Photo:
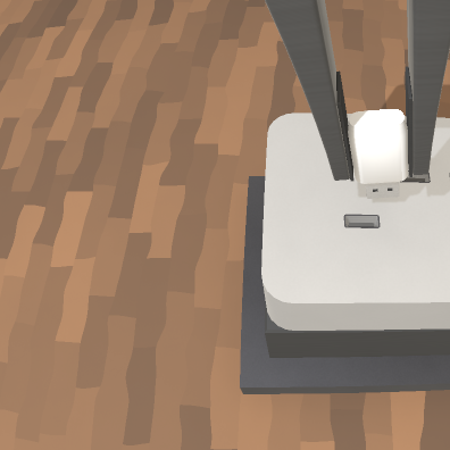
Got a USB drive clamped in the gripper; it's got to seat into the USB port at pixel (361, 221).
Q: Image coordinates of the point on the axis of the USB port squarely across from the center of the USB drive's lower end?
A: (363,211)
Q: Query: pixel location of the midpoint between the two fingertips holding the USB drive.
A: (380,163)
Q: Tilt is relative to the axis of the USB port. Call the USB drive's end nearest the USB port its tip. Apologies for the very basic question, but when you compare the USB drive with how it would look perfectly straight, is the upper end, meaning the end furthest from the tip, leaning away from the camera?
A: No
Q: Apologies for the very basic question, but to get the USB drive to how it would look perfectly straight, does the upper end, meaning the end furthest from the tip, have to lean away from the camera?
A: Yes
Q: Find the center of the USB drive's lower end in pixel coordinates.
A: (383,193)
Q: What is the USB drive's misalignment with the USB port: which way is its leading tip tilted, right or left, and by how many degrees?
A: Right, 10 degrees
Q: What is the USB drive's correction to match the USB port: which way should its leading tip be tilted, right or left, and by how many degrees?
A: Left, 10 degrees
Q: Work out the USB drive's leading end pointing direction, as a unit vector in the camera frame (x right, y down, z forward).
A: [0.10, 0.37, 0.92]
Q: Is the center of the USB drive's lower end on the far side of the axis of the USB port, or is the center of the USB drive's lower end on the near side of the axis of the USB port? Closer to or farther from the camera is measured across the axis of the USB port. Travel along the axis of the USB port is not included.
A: Far side
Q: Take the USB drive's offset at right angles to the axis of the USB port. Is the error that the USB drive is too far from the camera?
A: Yes
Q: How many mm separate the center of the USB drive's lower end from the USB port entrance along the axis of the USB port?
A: 7.1 mm
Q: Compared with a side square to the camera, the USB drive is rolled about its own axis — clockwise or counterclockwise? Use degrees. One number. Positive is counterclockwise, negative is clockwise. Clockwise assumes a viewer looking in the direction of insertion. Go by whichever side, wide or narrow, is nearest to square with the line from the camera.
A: -1
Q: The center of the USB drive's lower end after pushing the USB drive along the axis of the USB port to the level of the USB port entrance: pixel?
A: (380,203)
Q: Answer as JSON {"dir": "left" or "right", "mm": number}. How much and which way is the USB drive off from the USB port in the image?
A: {"dir": "right", "mm": 5.3}
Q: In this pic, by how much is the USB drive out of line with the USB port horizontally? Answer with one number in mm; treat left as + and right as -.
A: -5.3 mm
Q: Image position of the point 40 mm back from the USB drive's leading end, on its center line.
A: (377,124)
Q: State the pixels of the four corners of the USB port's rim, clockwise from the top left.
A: (345,215), (377,216), (378,226), (345,226)
